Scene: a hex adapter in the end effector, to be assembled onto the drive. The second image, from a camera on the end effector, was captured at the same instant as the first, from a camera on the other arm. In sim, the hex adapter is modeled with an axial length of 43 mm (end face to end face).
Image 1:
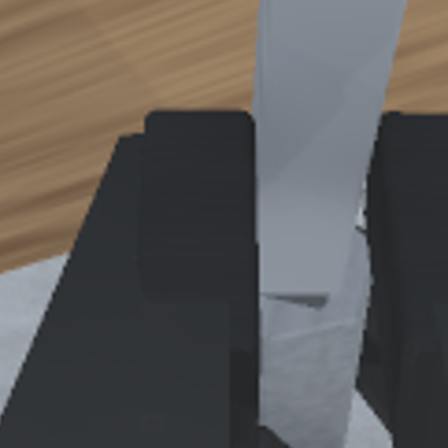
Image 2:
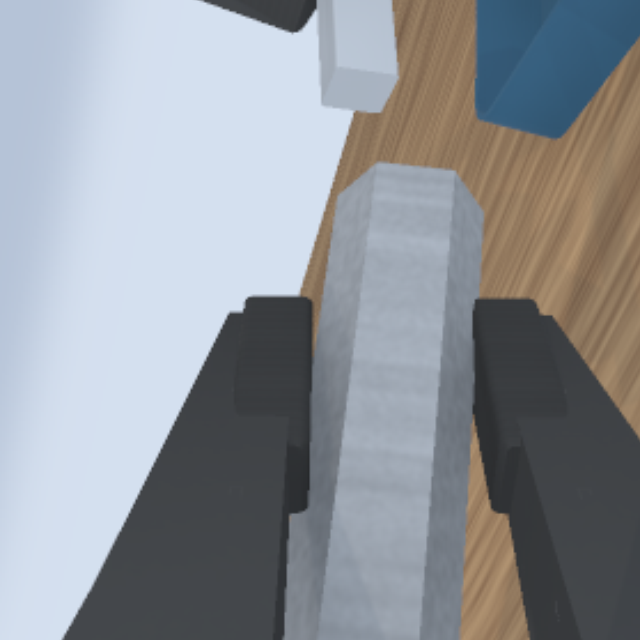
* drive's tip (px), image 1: (292, 249)
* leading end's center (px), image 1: (291, 262)
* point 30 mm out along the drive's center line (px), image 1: (273, 388)
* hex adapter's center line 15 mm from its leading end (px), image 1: (283, 360)
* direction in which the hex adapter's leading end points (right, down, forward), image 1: [0.02, -0.63, -0.78]
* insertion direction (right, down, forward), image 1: [0.03, -0.48, -0.88]
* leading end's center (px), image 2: (410, 201)
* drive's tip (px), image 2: (359, 91)
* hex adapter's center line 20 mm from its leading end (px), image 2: (390, 401)
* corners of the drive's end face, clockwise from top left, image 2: (336, 66), (400, 75), (380, 113), (320, 106)
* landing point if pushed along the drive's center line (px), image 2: (401, 92)
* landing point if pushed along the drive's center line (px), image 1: (301, 192)
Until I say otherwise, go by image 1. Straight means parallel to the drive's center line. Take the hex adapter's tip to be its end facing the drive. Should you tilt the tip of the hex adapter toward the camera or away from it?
toward
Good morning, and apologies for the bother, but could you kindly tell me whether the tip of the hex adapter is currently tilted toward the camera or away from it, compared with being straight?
Away
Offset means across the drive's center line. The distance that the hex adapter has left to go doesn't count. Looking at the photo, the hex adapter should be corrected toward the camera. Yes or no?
Yes
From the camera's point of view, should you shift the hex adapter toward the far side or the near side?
The near side
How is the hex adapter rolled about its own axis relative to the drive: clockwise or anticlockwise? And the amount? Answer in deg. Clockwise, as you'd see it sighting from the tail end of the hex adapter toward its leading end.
15° anticlockwise
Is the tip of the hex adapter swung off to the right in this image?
No.
